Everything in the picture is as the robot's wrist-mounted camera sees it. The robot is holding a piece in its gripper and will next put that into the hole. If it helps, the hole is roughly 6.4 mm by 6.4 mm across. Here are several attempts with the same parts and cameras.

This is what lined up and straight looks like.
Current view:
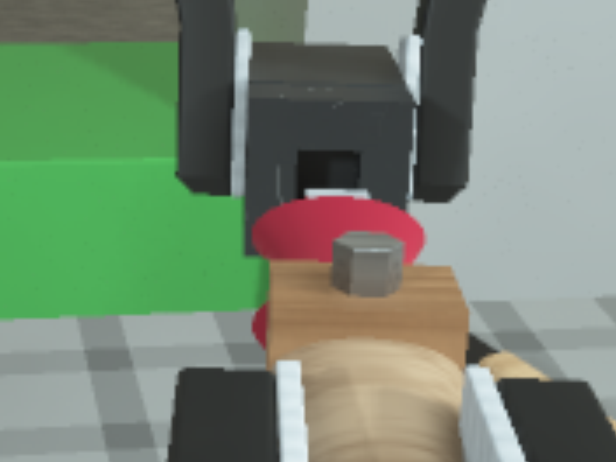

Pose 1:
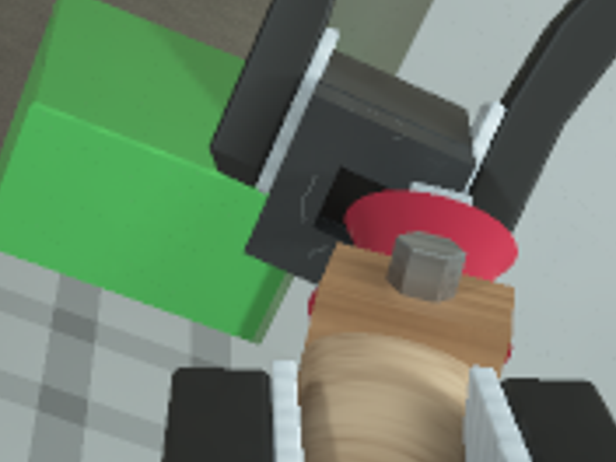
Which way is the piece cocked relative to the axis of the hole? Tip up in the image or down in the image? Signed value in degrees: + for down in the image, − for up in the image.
-3

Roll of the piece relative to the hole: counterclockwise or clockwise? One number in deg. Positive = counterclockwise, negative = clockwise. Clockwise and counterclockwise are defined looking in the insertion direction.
11

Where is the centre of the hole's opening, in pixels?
(357, 210)

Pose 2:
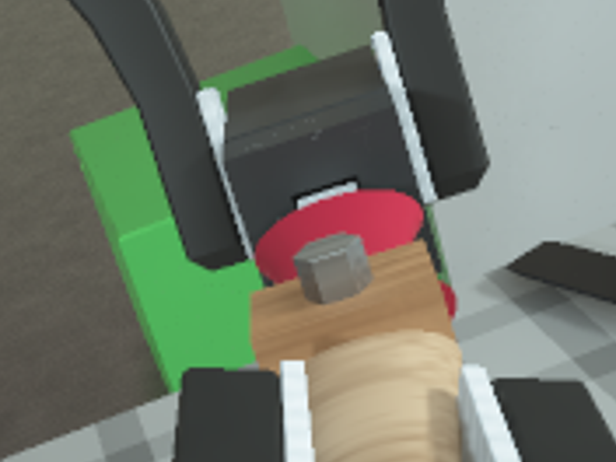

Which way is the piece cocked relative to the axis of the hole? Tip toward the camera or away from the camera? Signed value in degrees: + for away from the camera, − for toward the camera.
0

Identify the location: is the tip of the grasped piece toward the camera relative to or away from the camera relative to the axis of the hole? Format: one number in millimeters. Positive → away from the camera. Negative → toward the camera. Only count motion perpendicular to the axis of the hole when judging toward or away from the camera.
0.0

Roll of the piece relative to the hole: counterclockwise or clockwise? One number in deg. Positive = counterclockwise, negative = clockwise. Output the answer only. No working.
0

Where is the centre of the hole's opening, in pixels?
(334, 217)

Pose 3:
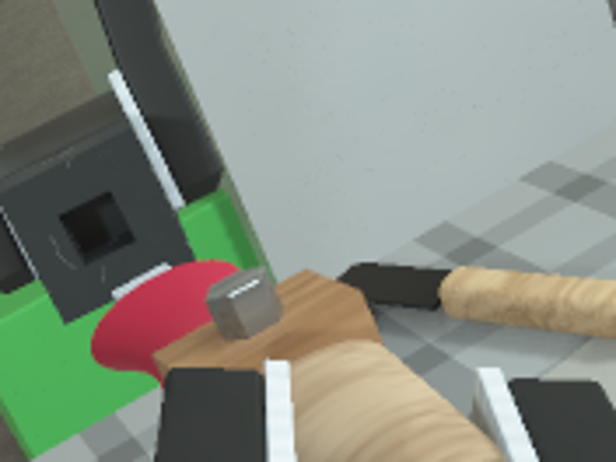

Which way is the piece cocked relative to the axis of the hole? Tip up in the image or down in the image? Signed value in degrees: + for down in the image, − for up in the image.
5

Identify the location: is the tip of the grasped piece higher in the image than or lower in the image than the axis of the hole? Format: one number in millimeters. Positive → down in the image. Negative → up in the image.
0.6

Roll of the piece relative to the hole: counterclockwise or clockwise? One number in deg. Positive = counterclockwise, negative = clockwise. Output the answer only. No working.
-1

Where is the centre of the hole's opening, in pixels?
(97, 228)

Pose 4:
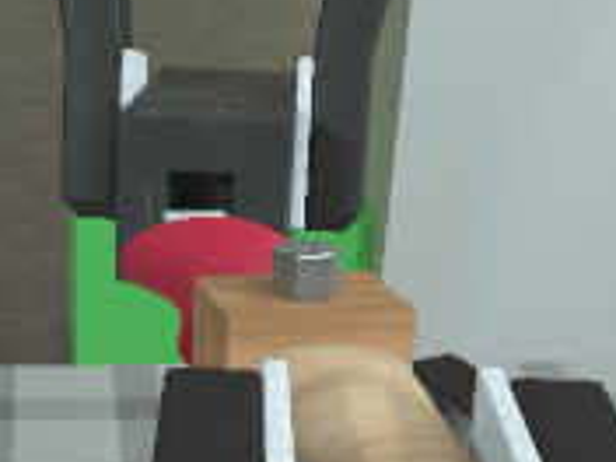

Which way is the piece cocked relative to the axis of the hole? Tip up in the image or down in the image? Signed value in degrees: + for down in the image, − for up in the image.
0

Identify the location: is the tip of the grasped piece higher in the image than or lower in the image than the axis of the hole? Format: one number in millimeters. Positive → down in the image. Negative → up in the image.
1.6

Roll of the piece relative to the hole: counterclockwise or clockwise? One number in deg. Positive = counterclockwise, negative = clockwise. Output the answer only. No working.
0

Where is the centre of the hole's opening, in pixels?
(200, 204)

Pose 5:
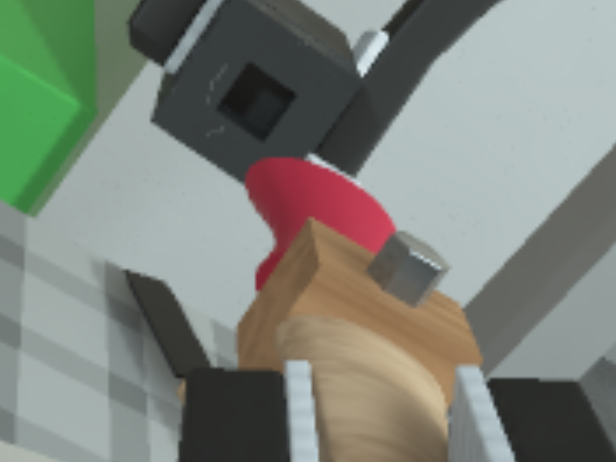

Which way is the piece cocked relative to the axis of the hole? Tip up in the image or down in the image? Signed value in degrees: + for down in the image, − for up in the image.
-3

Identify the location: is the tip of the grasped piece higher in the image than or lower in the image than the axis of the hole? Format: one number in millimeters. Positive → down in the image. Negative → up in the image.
2.8

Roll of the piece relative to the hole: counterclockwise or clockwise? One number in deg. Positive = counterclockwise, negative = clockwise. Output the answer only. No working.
3

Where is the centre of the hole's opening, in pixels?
(256, 102)

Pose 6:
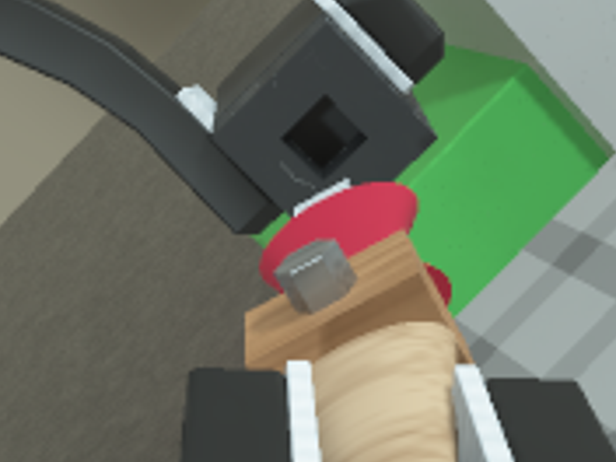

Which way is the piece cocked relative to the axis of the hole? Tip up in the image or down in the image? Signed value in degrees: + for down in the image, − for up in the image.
-2

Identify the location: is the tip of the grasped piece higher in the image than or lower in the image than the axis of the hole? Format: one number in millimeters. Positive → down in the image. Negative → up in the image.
3.9

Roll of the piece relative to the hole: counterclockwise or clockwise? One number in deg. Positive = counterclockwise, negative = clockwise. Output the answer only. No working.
-15

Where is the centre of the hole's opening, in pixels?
(324, 138)

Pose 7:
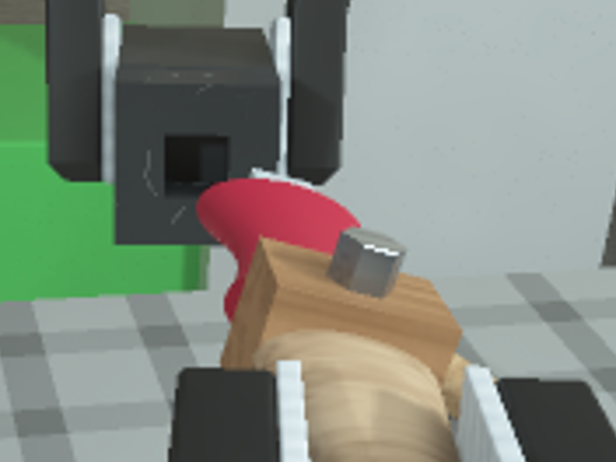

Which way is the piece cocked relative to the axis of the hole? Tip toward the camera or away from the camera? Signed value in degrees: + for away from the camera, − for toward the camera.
-2

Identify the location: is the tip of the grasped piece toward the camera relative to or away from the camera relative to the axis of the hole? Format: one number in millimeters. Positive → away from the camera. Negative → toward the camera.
1.0

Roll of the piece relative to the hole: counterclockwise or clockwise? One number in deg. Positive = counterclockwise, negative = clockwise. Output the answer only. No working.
-15

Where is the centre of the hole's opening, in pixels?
(196, 166)
